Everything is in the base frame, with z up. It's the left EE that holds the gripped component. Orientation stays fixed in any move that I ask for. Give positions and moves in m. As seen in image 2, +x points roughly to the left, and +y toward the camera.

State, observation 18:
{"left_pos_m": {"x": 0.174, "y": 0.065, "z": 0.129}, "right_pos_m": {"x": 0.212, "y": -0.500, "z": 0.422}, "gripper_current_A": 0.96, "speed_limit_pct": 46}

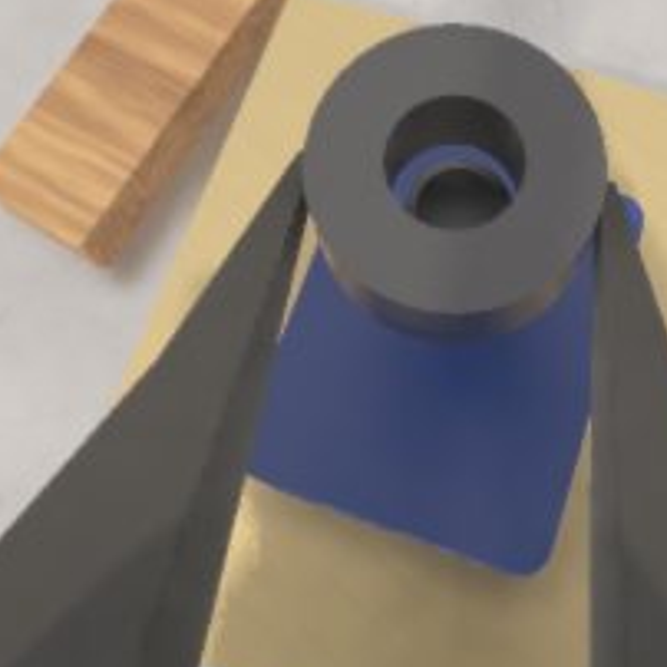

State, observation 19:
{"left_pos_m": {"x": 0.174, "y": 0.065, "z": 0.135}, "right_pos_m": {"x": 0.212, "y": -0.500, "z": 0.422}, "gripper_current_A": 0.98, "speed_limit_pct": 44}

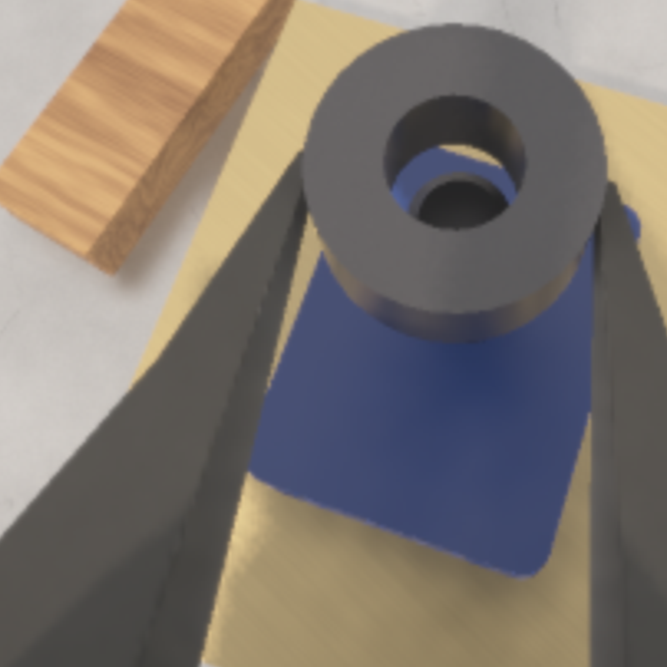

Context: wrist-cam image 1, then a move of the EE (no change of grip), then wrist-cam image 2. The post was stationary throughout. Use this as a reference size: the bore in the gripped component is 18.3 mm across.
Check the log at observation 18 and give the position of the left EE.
{"x": 0.174, "y": 0.065, "z": 0.129}

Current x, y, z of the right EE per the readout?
{"x": 0.212, "y": -0.500, "z": 0.422}
